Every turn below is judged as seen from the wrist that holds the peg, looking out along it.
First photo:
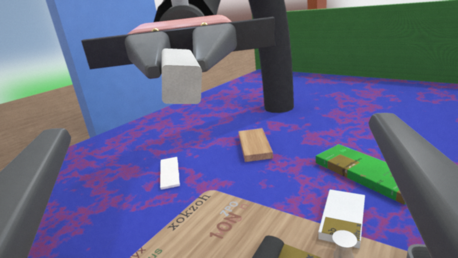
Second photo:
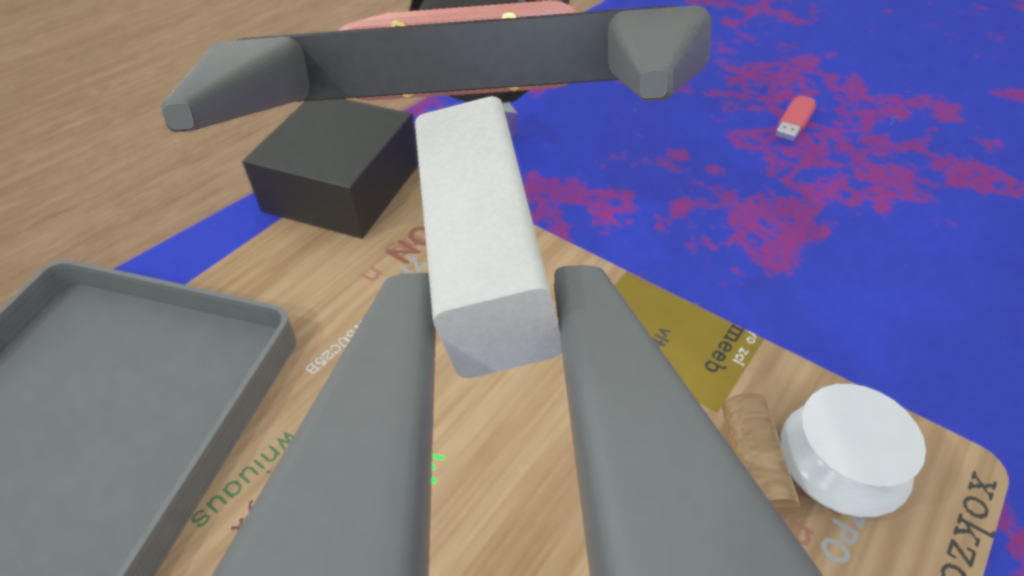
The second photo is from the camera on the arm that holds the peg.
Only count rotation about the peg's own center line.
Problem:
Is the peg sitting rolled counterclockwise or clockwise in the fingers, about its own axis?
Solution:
counterclockwise
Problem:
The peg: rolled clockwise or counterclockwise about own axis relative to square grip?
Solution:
counterclockwise
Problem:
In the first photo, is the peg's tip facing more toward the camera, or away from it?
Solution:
toward
